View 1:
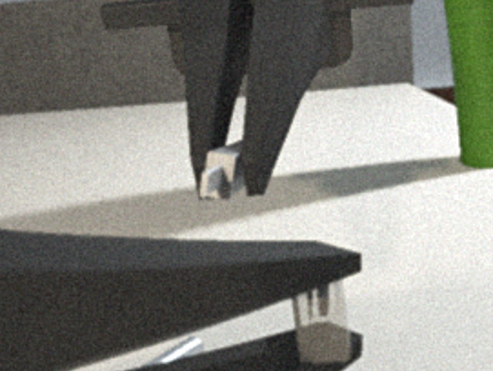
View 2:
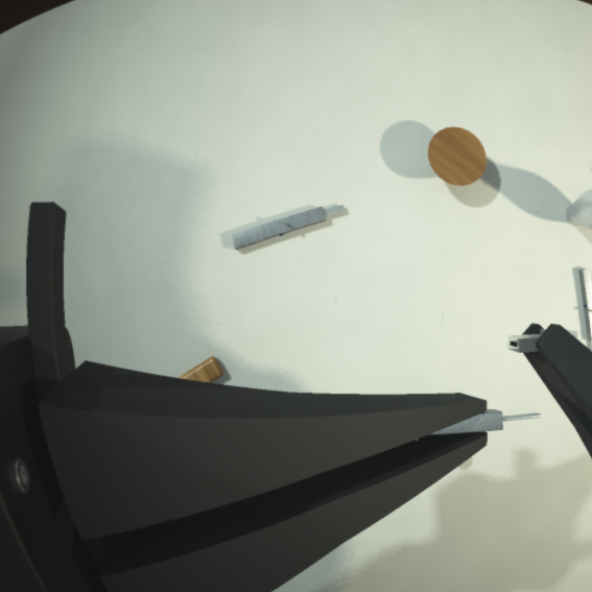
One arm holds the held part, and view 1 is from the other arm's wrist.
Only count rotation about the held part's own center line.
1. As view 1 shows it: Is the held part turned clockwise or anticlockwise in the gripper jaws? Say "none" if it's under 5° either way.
clockwise
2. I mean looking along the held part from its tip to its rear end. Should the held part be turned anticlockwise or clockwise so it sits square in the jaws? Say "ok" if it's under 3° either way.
anticlockwise
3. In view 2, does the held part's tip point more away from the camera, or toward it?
away
